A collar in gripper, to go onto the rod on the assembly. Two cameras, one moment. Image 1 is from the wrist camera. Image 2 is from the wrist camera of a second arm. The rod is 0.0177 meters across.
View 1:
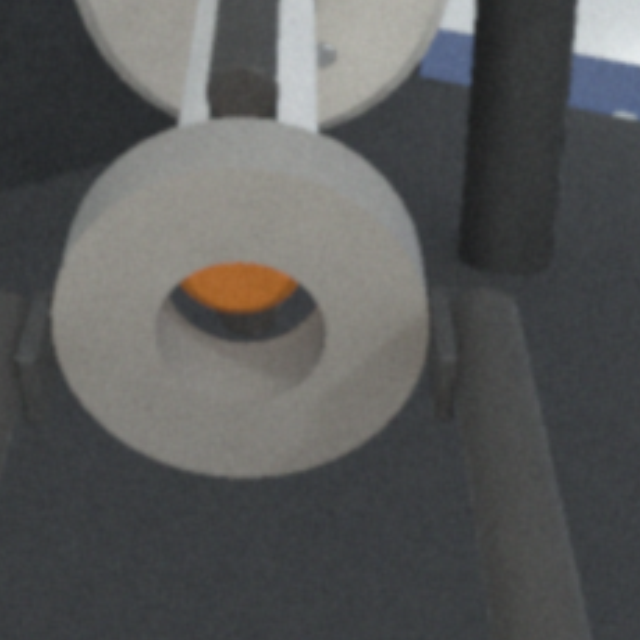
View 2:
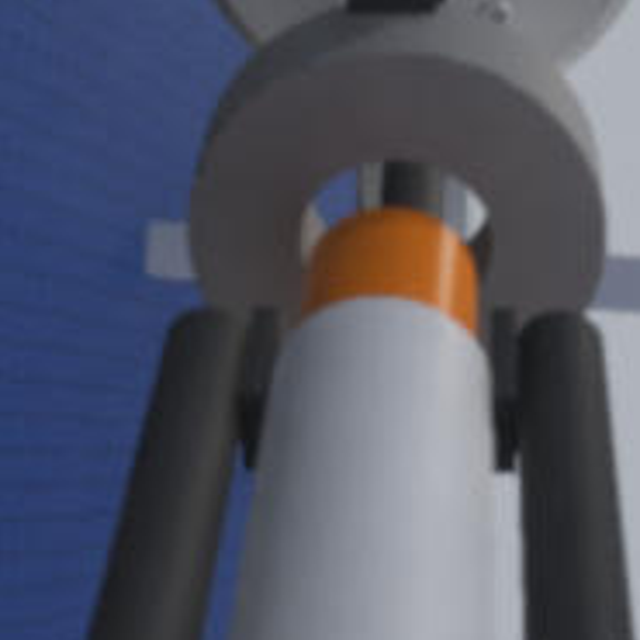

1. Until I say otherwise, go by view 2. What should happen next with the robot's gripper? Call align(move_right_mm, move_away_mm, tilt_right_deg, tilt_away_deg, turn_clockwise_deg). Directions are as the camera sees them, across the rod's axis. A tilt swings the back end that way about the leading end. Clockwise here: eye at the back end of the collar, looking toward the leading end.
align(-0.4, 1.0, 0, 0, 0)
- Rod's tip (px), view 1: (237, 265)
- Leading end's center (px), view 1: (244, 277)
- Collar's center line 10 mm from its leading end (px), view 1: (241, 322)
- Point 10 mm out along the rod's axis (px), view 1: (234, 308)
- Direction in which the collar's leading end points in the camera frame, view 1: [0.00, -0.57, 0.82]
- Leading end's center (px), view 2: (396, 245)
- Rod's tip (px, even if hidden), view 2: (391, 270)
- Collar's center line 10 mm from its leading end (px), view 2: (400, 198)
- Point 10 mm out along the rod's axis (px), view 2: (395, 222)
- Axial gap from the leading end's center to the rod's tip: 3.5 mm
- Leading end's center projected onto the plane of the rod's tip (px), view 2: (395, 262)
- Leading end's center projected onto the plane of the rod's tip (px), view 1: (245, 262)
